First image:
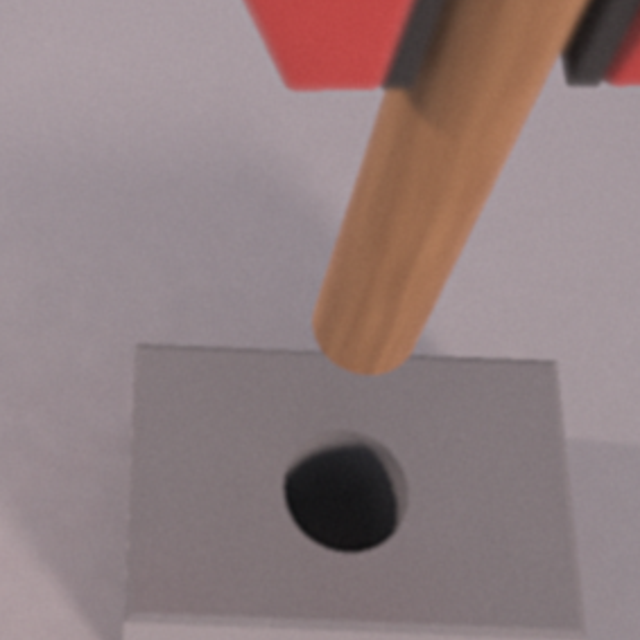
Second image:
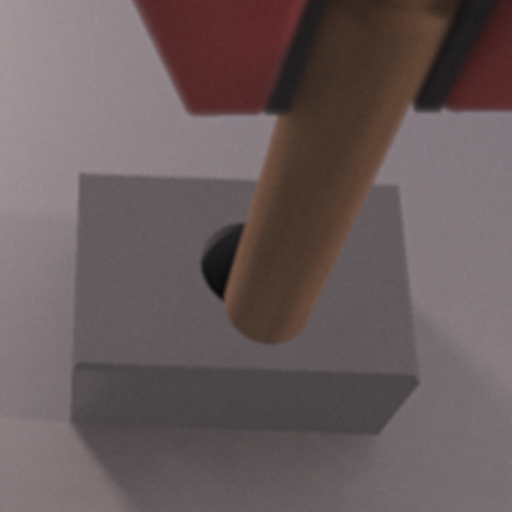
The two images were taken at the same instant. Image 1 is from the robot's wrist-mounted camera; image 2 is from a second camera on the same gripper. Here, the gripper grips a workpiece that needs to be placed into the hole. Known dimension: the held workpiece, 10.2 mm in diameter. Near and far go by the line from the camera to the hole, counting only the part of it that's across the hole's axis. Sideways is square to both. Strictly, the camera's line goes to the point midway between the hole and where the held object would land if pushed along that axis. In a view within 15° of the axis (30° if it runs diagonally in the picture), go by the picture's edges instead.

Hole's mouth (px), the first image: [345, 490]
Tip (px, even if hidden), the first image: [362, 330]
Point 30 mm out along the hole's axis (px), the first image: [394, 389]
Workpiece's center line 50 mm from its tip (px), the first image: [476, 50]
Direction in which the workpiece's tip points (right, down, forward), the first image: [-0.03, 0.51, 0.86]
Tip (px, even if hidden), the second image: [266, 307]
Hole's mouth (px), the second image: [247, 265]
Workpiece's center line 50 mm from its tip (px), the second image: [346, 94]
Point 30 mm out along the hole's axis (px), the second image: [283, 159]
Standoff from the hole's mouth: 14.2 mm
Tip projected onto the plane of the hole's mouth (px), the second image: [250, 347]
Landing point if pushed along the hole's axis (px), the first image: [343, 381]

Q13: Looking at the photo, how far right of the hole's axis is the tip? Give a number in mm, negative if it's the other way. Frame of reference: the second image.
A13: 4.0

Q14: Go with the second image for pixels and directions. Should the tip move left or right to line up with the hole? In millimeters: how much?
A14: Left, 4.0 mm

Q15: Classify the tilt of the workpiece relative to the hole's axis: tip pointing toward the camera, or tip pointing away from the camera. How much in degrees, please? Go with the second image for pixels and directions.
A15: Away, 0.9°

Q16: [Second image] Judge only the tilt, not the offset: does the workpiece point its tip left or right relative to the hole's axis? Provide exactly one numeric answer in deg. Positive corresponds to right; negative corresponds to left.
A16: 0.4

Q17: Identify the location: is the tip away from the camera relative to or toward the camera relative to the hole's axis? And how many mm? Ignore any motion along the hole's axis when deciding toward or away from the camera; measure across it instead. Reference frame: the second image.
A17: Toward, 10.9 mm

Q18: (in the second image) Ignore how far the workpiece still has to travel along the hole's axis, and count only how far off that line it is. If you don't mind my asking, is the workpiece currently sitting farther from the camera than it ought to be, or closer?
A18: closer
